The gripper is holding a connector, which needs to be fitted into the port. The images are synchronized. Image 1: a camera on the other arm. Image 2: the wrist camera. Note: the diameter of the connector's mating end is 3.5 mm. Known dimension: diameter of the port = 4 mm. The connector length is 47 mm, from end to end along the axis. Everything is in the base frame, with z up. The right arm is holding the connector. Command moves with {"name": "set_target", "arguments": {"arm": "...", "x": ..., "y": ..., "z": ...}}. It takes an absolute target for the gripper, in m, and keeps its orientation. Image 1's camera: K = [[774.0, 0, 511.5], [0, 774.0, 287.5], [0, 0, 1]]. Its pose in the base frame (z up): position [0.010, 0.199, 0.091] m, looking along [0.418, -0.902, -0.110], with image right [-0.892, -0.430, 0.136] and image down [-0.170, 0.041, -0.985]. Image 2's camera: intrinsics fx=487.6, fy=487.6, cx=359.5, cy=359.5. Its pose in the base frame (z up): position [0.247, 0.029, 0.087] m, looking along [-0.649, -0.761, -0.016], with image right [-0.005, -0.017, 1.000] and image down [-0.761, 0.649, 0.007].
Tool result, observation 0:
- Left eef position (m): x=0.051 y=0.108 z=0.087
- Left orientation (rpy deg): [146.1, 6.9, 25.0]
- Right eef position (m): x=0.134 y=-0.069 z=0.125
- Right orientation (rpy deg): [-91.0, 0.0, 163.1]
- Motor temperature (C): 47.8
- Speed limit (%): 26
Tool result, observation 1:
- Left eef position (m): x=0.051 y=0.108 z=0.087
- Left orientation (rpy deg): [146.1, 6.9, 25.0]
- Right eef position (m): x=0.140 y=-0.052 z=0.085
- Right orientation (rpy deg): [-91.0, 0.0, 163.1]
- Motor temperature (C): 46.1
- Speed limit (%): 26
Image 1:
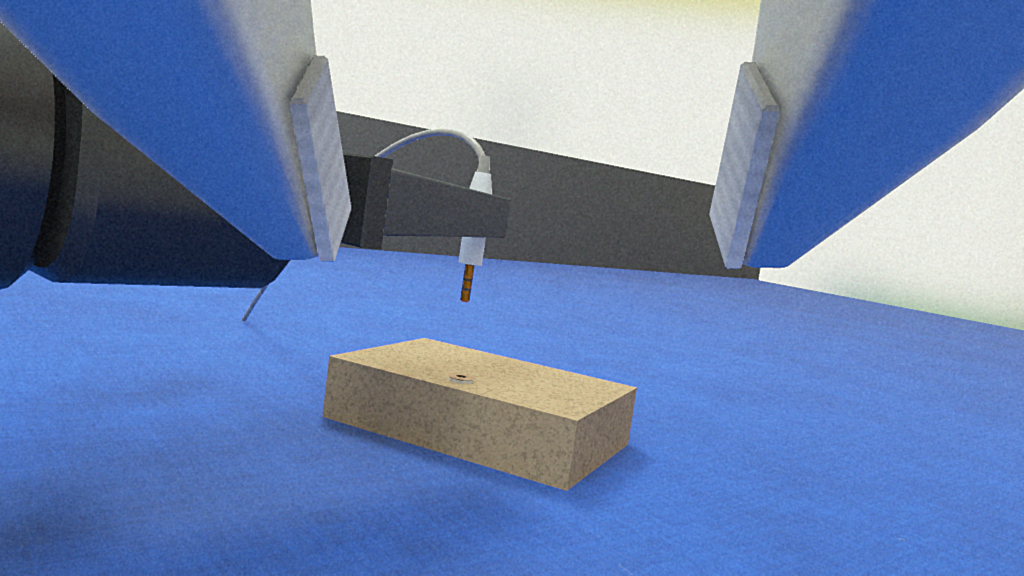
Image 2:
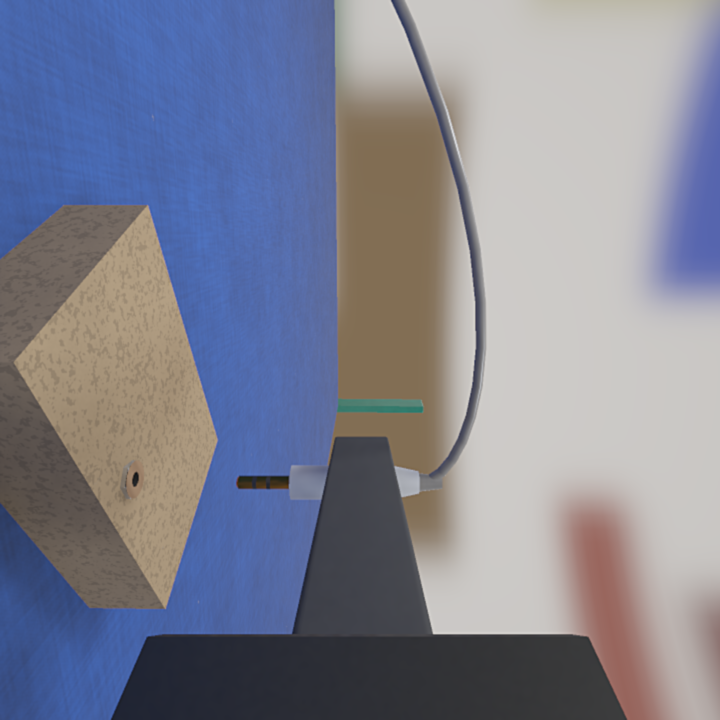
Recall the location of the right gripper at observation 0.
x=0.134 y=-0.069 z=0.125

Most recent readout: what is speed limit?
26%

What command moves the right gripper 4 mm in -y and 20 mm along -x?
{"name": "set_target", "arguments": {"arm": "right", "x": 0.120, "y": -0.056, "z": 0.085}}
